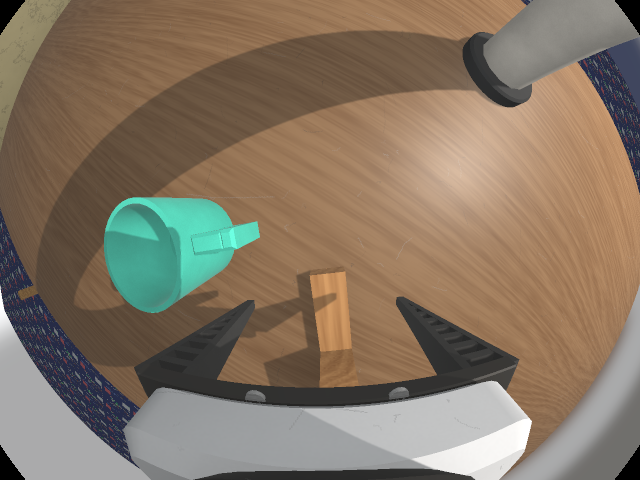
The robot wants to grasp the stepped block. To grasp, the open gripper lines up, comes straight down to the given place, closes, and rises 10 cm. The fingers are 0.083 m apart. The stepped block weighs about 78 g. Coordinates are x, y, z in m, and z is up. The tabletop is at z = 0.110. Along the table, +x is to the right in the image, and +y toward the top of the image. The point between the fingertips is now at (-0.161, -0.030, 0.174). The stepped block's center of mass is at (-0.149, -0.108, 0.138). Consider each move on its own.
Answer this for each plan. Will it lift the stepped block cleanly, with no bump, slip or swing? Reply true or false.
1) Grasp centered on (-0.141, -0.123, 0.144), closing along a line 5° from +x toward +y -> true
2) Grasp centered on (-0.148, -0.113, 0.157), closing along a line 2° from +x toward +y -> true
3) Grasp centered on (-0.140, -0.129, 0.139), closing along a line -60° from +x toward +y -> true
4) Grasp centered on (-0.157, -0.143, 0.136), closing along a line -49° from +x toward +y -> false
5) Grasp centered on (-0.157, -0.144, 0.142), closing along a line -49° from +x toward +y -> false
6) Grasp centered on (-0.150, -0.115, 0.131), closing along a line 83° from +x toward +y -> true
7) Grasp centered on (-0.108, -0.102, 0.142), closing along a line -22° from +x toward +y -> false
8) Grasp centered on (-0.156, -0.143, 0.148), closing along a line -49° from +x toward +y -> false
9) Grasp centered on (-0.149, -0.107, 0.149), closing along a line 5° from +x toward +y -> true
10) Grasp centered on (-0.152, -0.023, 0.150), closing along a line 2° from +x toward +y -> false
